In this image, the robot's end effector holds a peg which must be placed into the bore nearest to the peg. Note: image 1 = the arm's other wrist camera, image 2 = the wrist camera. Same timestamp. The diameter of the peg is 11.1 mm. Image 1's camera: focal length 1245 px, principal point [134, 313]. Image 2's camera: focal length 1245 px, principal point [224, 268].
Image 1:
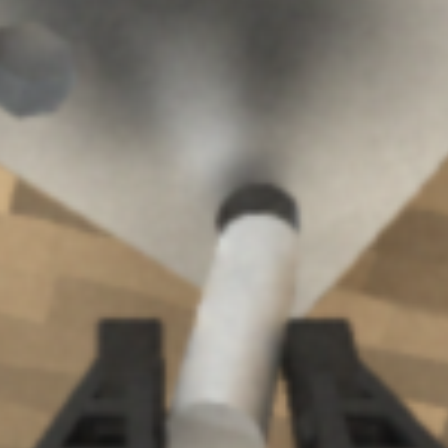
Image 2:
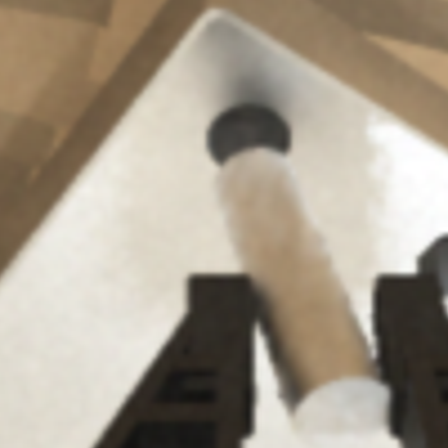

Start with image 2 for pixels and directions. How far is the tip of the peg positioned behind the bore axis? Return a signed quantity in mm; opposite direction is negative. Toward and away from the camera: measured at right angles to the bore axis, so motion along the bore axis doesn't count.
0.5

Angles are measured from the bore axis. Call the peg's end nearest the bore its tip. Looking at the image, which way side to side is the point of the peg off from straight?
Left

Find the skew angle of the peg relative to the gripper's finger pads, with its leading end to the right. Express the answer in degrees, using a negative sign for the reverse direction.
-12

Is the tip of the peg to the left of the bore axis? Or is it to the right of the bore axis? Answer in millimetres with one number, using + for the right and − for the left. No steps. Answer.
0.6
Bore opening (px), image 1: [258, 221]
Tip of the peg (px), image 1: [260, 251]
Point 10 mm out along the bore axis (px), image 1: [264, 255]
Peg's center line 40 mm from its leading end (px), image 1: [217, 427]
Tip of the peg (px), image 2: [254, 183]
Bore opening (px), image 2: [248, 140]
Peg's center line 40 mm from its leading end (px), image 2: [335, 394]
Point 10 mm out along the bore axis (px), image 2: [249, 183]
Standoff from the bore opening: 9.6 mm
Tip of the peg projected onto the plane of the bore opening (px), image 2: [253, 143]
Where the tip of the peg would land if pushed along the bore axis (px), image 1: [254, 218]

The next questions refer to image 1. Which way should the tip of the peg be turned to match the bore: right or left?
Left

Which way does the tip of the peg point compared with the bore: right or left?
Right
